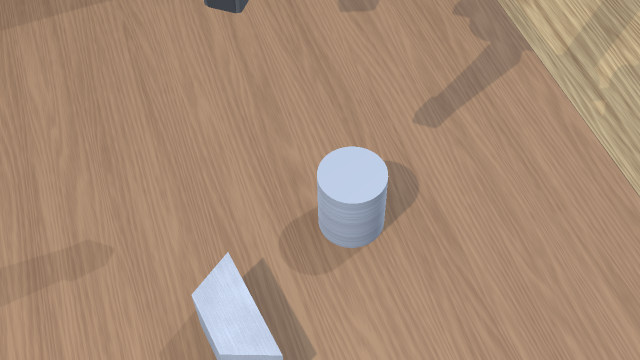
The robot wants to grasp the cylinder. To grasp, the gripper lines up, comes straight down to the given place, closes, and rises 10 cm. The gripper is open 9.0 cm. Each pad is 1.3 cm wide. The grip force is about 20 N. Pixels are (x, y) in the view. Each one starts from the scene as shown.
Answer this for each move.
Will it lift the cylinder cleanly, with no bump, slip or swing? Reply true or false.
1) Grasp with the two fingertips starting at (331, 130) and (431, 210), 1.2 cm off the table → false
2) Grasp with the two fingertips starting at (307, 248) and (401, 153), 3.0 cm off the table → true
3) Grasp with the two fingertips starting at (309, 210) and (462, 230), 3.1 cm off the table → false
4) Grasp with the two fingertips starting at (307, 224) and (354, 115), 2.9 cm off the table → false
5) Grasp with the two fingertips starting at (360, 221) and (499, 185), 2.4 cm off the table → false
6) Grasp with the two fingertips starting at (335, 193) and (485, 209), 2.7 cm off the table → false
